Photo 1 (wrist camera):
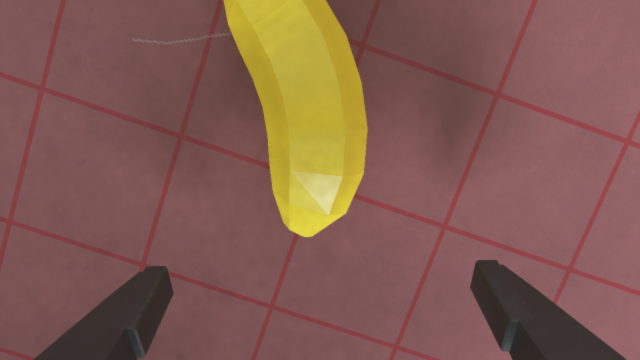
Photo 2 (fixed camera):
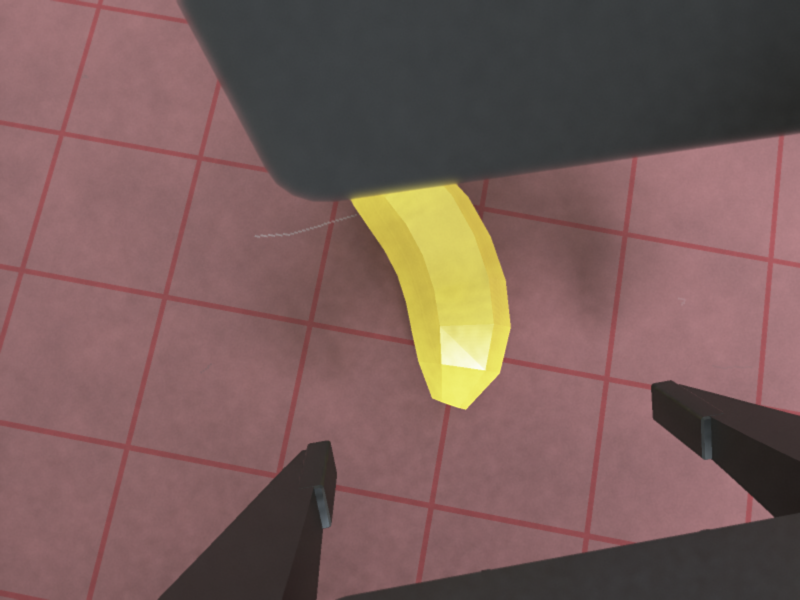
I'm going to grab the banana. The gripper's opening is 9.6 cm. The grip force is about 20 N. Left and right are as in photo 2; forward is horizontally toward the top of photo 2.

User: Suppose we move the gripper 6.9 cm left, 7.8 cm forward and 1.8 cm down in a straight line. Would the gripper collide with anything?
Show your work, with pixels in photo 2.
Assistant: Path of the gripper's tip: [493, 429] to [282, 197]
Height above the table: 3.7 cm to 1.9 cm
After 7.0 cm, a finger hits the banana at [489, 258].
Answer: Yes.
